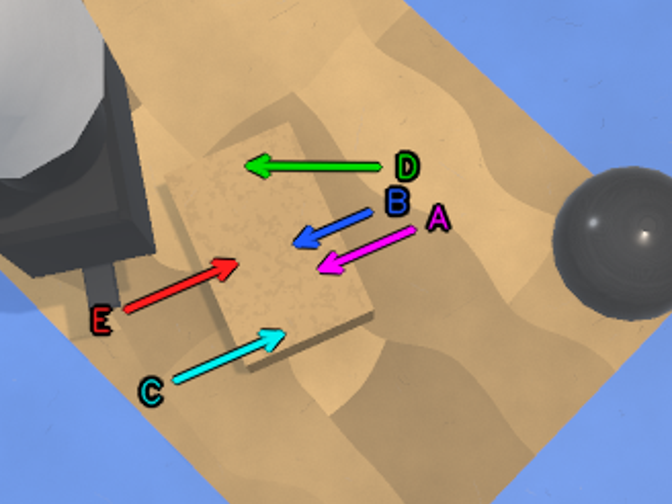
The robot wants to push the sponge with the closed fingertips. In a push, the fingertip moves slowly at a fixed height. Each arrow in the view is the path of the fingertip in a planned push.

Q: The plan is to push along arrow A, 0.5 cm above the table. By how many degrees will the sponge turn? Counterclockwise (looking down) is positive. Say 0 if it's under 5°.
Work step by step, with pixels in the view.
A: The push goes from (412, 229) to (321, 269).
In the view, it goes mostly left.
The center of mass is at (269, 248). Projected to the push's height, it's at (271, 252).
The push's line passes below the center of mass.
Pushing left, below the center of mass, turns it clockwise.
Answer: -15
